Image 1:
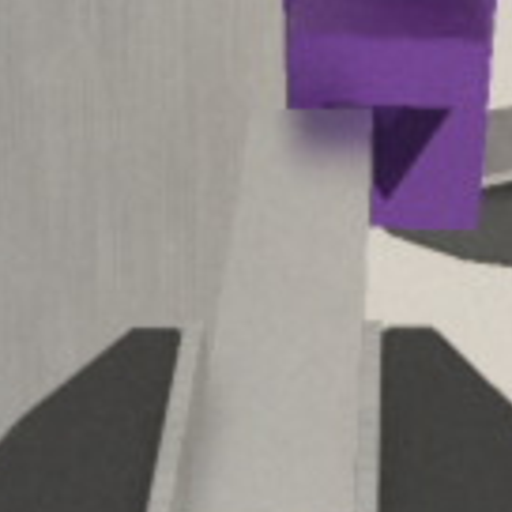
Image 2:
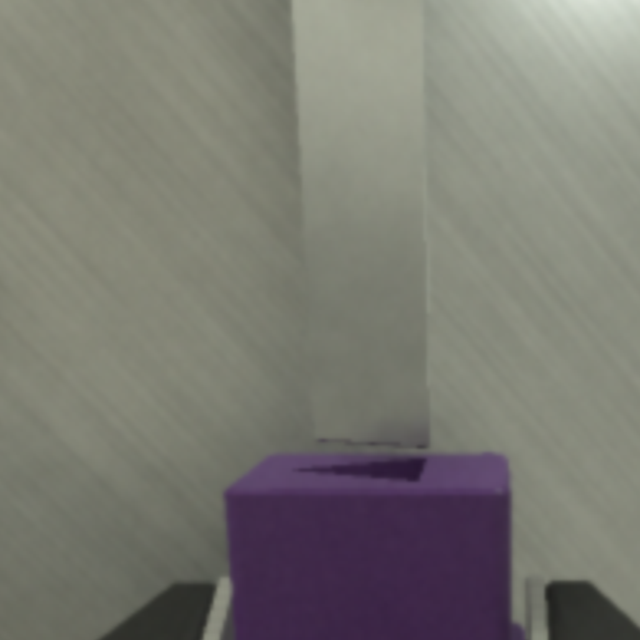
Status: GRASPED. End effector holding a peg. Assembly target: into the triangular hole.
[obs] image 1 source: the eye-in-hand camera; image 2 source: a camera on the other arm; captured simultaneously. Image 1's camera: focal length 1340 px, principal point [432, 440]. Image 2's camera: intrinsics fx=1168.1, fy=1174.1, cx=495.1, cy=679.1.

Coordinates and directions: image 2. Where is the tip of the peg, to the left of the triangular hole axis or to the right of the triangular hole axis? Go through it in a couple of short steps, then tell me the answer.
Tip at [392, 440], triangular hole at [377, 469]
Gap along the axis ≈ 1.4 mm
Pushed straight in, it lands at [393, 456]
Its miss has a component of 15.8 px to the right
Scale that way ≈ 11.51 px/mm
Offset = 15.8 / 11.51 = 1.4 mm
So: Right
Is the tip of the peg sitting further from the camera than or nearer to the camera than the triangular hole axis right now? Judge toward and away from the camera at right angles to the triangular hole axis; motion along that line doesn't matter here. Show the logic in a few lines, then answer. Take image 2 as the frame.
Image 2: tip at [392, 440], triangular hole at [377, 469]
Image 1: tip at [314, 138], triangular hole at [387, 139]
Let g be the gap along the axis, d the offset away from image 2's camera, and s the offset to the right in image 2
s ≈ 1.4 mm
In image 2 it looks 2.5 mm out along the axis: 0.99 g + 0.15 d = 2.5
In image 1 it looks -7.4 mm across the axis (right is positive): -1.0 d - 0.09 s = -7.4
Solving: g = 1.4 mm, d = 7.3 mm
So: Further
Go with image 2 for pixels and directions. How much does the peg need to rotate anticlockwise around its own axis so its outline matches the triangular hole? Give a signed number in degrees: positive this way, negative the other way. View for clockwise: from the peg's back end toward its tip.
-2
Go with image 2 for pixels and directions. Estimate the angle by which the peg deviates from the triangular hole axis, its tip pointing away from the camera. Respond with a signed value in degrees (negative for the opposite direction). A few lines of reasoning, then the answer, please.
If it were straight, the peg would be seen about 83° from end-on
It's seen about 83° from end-on
Its back end leans 83 - 83 = 0°
So: 0
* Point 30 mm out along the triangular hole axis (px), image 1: [383, 314]
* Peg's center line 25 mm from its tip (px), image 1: [300, 281]
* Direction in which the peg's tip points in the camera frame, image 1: [-0.02, -0.67, 0.74]
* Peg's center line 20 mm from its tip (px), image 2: [384, 199]
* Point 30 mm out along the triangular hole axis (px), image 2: [363, 70]
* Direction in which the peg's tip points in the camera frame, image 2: [0.00, 0.95, 0.32]
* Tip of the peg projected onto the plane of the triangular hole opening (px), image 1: [315, 130]
